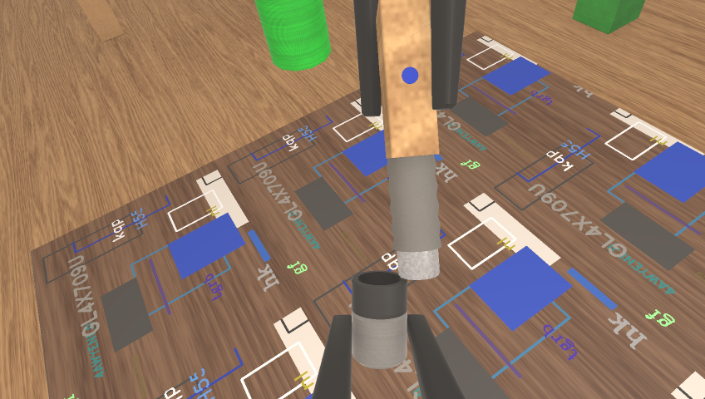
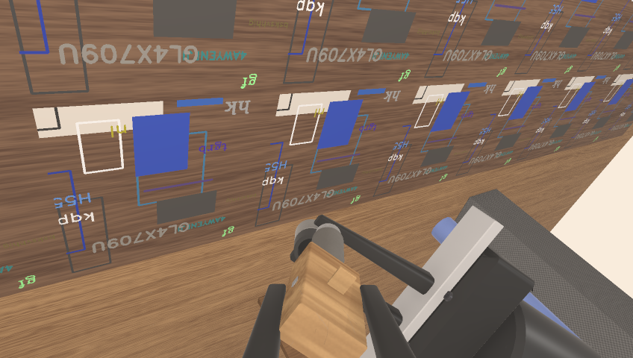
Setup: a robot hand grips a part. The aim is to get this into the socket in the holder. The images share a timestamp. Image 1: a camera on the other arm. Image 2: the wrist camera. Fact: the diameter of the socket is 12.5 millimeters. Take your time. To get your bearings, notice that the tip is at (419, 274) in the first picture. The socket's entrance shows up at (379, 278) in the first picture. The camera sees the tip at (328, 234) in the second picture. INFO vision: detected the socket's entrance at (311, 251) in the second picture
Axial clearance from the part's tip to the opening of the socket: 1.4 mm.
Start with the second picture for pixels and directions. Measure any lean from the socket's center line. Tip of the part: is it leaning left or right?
Right.

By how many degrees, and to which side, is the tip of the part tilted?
5° to the right

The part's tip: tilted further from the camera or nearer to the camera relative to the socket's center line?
Nearer

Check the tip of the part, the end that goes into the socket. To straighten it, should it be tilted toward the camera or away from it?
Away from it

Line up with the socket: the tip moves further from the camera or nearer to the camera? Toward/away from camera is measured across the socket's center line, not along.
Further

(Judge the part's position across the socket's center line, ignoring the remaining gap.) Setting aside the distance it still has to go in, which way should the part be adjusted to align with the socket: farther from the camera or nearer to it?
Farther
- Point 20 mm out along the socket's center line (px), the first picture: (379, 209)
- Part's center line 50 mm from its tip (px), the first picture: (406, 97)
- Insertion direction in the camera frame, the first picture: [0.01, 0.99, 0.12]
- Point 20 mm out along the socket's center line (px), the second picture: (311, 270)
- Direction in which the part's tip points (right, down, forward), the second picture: [0.06, -0.23, 0.97]
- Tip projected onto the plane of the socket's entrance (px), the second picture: (327, 233)
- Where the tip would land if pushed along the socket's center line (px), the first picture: (419, 279)
